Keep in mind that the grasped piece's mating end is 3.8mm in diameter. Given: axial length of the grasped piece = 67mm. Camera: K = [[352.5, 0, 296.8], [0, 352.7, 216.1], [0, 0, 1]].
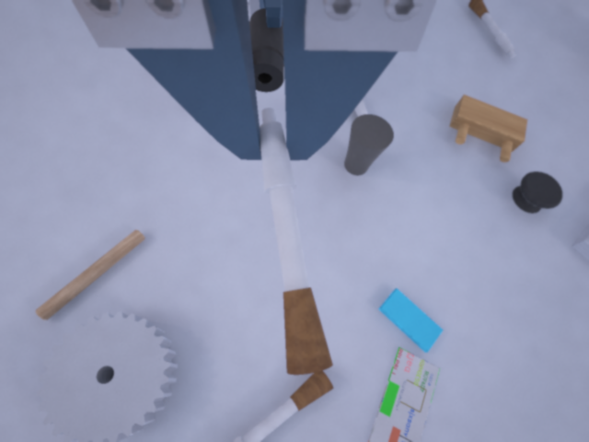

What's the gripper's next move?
Tilt the grasped piece's tail end 11° to the left and 10° nearer to the camera, pivoting on its tip. Shift the grasped piece 1.3 mm to the left and 2.9 mm further from the camera. Then slide it straight in.
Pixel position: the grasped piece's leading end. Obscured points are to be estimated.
(267, 111)
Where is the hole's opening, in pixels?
(264, 78)
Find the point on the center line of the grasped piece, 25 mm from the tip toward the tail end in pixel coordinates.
(282, 198)
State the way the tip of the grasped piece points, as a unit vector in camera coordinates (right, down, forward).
[-0.16, -0.97, 0.20]
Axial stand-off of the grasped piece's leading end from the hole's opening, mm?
14.3 mm
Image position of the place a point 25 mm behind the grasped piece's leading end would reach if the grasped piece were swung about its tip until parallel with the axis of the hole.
(264, 192)
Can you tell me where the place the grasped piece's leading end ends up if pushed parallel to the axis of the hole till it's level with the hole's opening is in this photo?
(269, 71)
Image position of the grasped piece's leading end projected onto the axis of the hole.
(263, 117)
